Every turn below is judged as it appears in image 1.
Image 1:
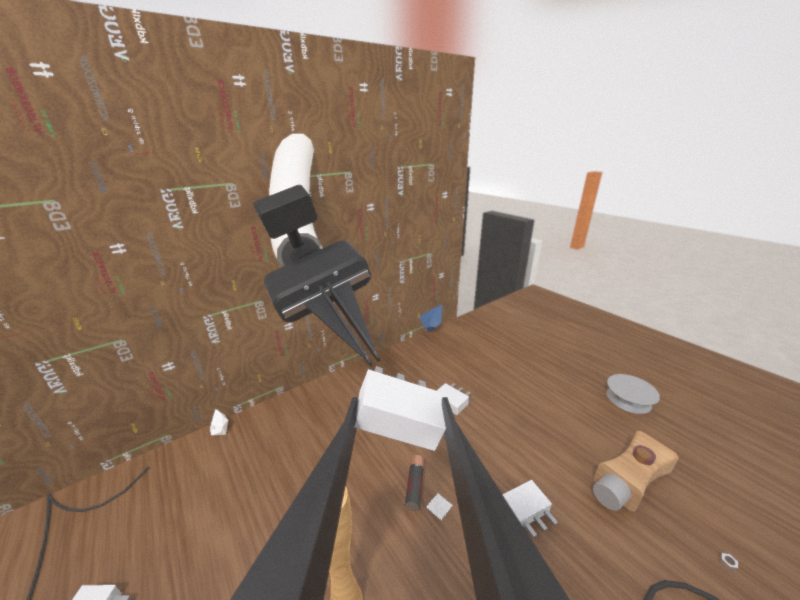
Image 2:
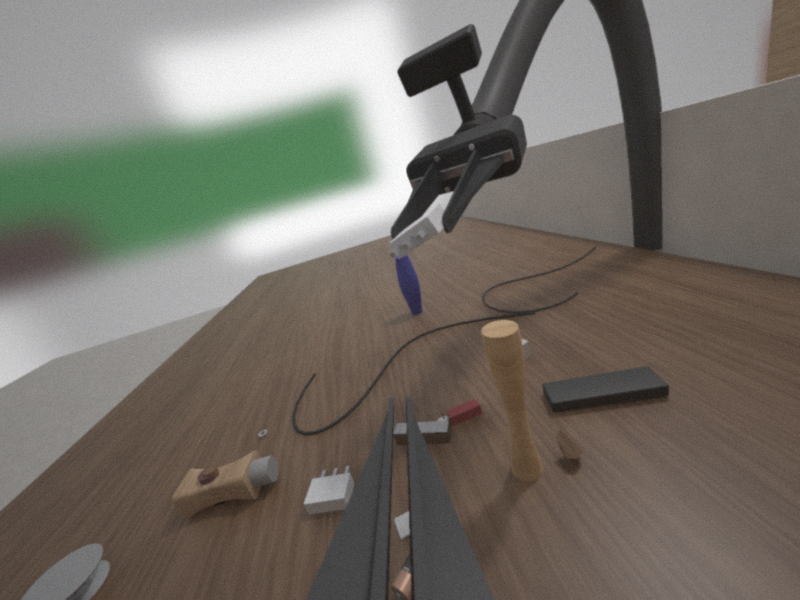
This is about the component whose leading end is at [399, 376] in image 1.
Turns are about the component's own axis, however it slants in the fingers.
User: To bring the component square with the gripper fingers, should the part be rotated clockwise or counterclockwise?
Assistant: counterclockwise
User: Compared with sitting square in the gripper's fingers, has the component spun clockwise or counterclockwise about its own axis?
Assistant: clockwise
